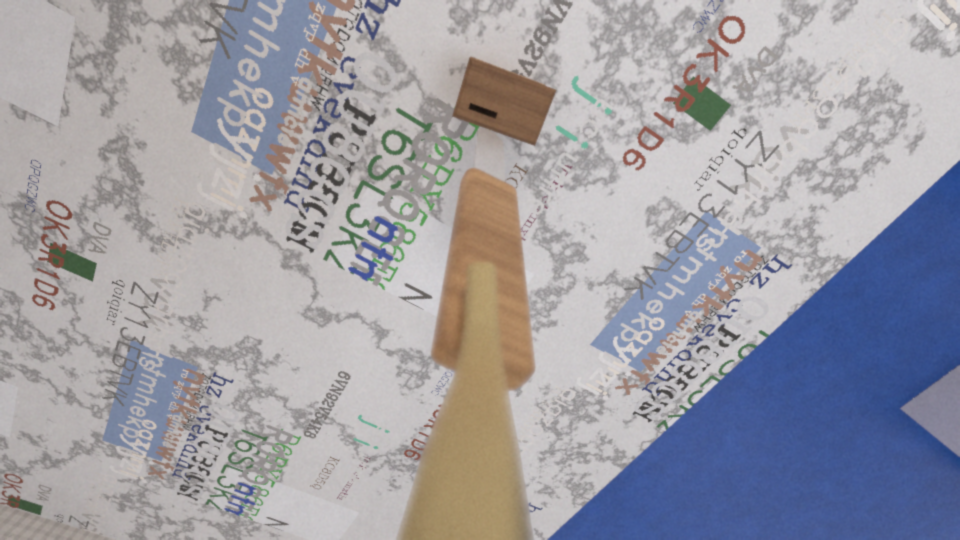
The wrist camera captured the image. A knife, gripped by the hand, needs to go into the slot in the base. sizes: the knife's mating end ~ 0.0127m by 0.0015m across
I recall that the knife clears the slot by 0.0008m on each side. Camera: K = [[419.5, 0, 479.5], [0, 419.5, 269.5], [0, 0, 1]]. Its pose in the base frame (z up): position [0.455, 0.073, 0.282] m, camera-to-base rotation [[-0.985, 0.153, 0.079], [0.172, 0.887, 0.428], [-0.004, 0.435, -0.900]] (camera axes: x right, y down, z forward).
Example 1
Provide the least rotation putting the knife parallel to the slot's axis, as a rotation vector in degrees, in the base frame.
[8, -3, 0]

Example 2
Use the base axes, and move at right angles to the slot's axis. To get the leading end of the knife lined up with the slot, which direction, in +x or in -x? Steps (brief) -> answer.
Move right ≈ -3.5 mm, along [-0.99, 0.17, 0.00]
Move down in the image ≈ -8.4 mm, along [0.17, 0.99, 0.00]
x: -3.5 × -0.99 + -8.4 × 0.17 = 2.0 mm
Answer: +x

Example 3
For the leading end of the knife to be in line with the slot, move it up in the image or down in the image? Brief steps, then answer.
Tip at (490, 131), slot at (483, 110)
Gap along the axis ≈ 9.3 mm
Pushed straight in, it lands at (490, 128)
Its miss has a component of 18.1 px down in the image
Scale that way ≈ 2.15 px/mm
Offset = 18.1 / 2.15 = 8.4 mm
Answer: up

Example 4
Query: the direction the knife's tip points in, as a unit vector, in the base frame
[-0.05, -0.14, -0.99]

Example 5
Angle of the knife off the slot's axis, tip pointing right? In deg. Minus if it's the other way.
1

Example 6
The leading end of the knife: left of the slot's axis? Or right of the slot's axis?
right

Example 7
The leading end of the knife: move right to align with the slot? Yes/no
no

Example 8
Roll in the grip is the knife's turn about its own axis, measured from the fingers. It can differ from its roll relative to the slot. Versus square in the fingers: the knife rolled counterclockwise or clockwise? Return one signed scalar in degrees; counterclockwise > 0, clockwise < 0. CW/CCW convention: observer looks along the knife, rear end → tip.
-29

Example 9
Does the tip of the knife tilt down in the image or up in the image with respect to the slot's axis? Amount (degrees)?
8° up

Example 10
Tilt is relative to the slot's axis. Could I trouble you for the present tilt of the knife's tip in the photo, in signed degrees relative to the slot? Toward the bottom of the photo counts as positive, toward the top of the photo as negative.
-8°

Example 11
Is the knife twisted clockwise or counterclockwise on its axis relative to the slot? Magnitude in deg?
8° clockwise

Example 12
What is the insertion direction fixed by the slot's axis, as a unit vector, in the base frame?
[0.00, 0.00, -1.00]

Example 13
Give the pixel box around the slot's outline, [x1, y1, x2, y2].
[468, 102, 497, 119]

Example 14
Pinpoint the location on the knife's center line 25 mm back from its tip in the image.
(489, 148)

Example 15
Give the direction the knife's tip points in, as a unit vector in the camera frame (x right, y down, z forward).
[0.03, -0.56, 0.83]

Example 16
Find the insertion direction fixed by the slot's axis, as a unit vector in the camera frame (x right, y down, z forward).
[0.00, -0.43, 0.90]

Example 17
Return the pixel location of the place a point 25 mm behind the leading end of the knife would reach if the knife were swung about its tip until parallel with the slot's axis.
(491, 139)
